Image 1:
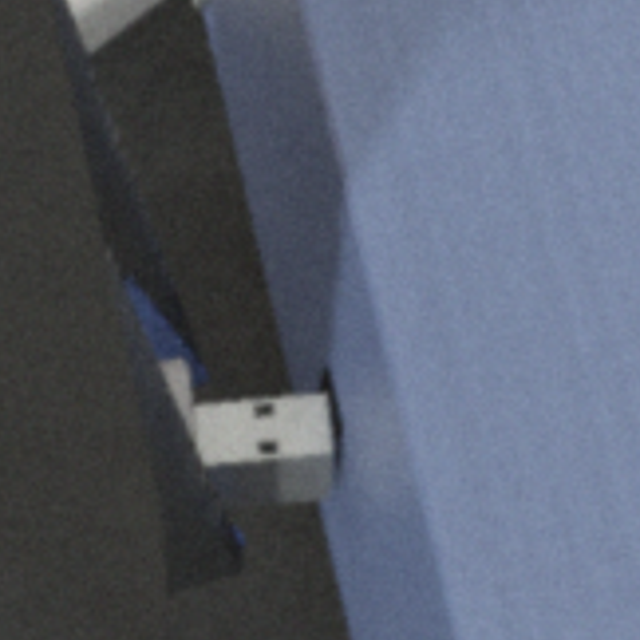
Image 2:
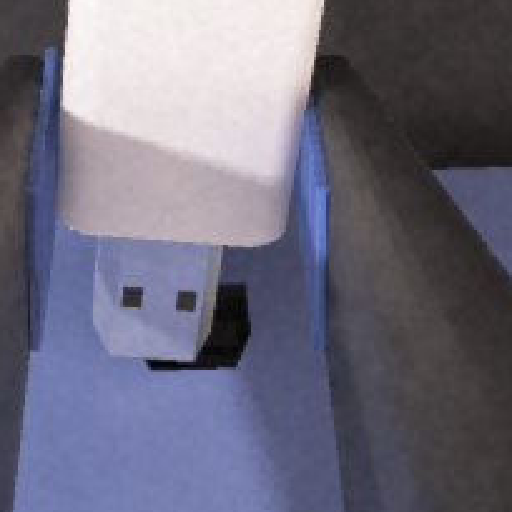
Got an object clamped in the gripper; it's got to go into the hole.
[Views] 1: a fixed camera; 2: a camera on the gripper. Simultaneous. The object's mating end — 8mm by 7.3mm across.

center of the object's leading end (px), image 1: (329, 440)
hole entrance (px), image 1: (331, 413)
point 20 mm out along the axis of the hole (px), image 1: (110, 449)
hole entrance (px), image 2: (190, 326)
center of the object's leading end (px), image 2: (151, 321)
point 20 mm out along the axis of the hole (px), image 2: (190, 113)
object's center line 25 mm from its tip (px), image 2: (189, 30)
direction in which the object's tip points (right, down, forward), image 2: [-0.08, 0.84, 0.54]
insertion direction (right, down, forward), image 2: [0.03, 0.81, 0.59]
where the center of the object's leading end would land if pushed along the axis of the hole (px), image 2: (151, 329)
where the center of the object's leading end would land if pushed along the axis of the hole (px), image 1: (338, 439)
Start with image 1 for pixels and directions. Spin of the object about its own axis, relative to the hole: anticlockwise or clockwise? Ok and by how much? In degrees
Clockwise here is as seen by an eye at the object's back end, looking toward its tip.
clockwise, 3°
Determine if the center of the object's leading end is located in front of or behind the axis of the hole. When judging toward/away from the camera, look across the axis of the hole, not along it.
in front
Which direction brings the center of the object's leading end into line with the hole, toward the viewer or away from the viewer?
away
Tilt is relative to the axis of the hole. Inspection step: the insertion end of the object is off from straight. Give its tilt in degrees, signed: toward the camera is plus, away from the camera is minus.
6°
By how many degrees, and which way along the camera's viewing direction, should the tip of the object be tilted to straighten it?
6° away from the camera
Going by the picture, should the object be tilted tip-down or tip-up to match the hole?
tip-up
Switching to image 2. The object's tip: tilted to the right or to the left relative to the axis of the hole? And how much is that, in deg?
left, 6°
